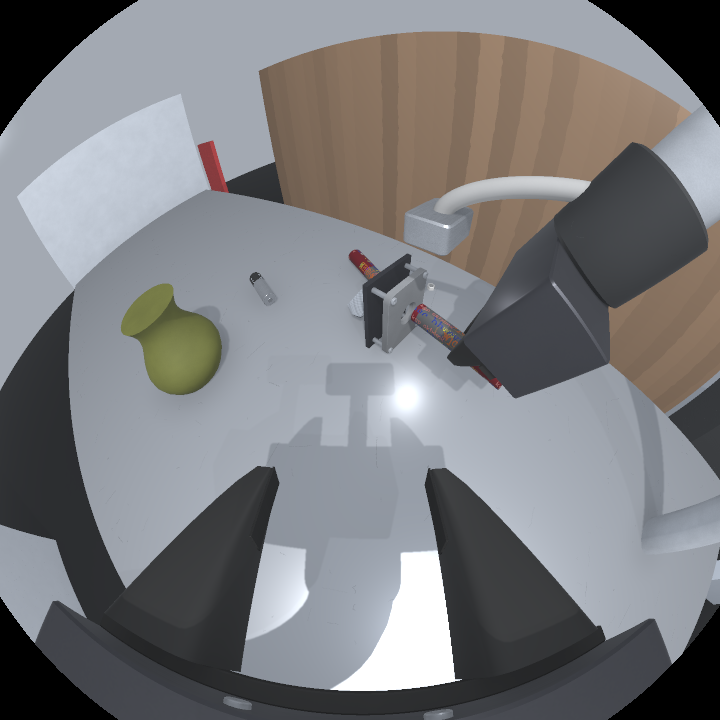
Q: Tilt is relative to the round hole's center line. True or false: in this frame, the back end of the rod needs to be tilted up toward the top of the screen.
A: True
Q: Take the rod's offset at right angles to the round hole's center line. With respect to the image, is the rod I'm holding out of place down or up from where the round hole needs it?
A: up
